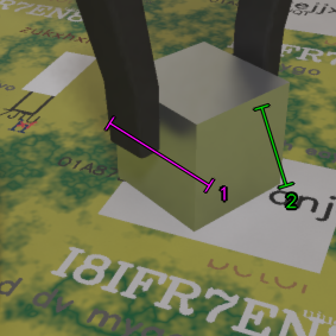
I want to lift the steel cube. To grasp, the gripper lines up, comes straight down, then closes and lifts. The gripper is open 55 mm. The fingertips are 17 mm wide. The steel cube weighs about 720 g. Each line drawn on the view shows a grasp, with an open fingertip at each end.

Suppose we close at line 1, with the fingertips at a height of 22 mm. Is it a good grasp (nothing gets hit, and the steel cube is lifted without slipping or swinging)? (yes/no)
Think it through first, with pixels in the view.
Open fingertips: (109, 123) and (209, 185)
Way in: clear.
The fingers overlap it by 24 mm from their tips.
Width at the pads: 45 mm
Once gripped, the pads press on it head-on.
Weight: about 720 g
Center of mass: (199, 131), 20 mm horizontally from the middle of where it's gripped
The pads can hold that.
Answer: yes
